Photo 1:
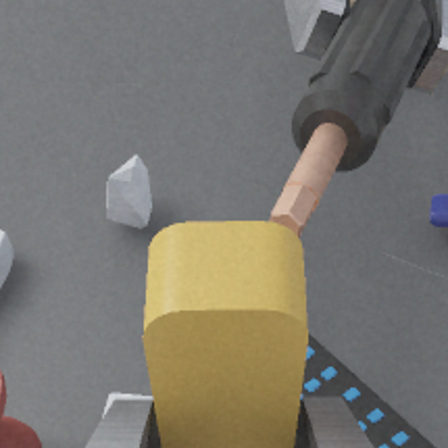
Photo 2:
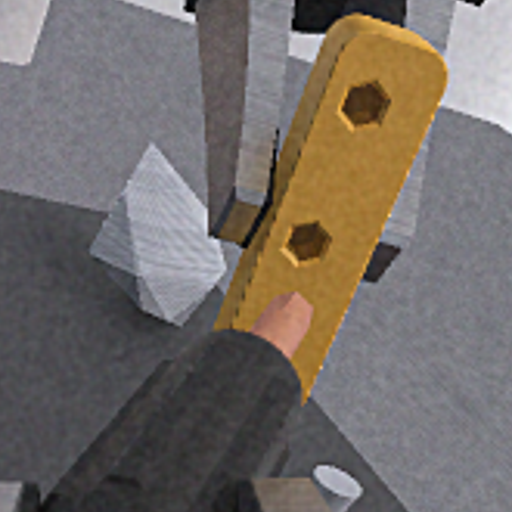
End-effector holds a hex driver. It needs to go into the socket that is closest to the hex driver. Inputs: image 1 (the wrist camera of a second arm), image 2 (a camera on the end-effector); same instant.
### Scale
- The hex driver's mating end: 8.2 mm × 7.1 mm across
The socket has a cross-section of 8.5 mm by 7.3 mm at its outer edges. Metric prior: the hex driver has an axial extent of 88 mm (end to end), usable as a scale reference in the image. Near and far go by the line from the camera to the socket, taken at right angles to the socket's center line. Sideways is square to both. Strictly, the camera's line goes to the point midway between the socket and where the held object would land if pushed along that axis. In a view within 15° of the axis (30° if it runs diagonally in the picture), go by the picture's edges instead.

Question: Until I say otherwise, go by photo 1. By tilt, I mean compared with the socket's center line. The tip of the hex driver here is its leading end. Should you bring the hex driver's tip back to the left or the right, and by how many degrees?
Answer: The right, 21°
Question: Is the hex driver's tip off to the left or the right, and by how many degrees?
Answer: The left, 21°
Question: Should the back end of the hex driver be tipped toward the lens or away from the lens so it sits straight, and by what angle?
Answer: Toward the lens, 6°
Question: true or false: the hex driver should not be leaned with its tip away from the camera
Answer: false
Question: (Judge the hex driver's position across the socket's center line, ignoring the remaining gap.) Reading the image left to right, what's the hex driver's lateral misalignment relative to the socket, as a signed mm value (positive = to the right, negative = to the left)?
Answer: +9.2 mm
